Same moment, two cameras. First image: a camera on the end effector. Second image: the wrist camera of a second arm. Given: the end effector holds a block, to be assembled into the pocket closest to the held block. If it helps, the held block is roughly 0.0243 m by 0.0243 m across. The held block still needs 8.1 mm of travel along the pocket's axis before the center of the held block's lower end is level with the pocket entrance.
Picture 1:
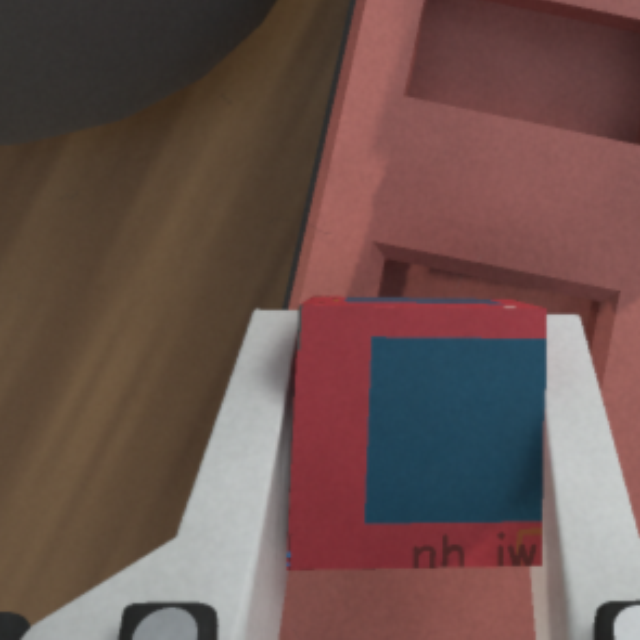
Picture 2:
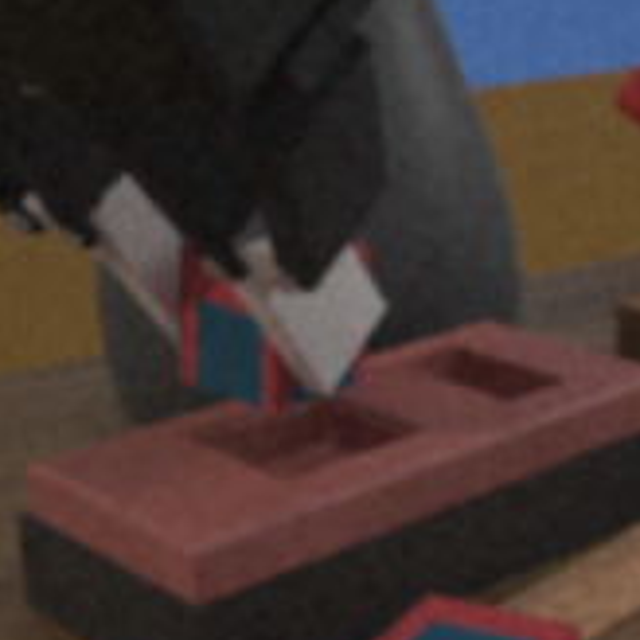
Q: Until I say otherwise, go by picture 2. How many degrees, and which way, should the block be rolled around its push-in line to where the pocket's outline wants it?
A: 10° clockwise.

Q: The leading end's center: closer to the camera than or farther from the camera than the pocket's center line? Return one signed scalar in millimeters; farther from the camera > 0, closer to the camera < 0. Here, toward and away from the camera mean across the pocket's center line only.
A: 5.9

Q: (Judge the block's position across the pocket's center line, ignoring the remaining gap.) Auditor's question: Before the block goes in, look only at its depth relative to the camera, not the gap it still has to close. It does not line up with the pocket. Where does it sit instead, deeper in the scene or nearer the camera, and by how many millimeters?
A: Deeper in the scene, 5.9 mm

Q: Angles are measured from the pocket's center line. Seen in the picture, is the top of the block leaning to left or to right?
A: right

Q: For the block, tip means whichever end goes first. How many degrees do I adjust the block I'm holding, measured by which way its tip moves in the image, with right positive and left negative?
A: 5°
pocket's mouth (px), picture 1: (471, 392)
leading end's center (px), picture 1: (409, 399)
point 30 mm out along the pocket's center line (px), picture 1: (480, 448)
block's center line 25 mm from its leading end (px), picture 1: (420, 433)
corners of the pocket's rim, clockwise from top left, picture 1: (384, 259), (602, 303), (559, 528), (336, 485)
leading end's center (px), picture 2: (271, 381)
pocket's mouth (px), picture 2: (303, 431)
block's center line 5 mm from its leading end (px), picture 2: (272, 356)
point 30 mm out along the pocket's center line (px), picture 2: (292, 275)
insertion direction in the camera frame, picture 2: [0.04, 0.96, 0.28]
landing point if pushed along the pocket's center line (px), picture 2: (274, 422)
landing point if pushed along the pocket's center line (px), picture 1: (411, 387)

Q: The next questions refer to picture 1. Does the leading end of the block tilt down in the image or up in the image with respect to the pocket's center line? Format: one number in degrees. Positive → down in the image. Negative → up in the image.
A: 3

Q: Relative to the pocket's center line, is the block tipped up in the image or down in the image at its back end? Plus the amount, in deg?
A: up, 3 degrees
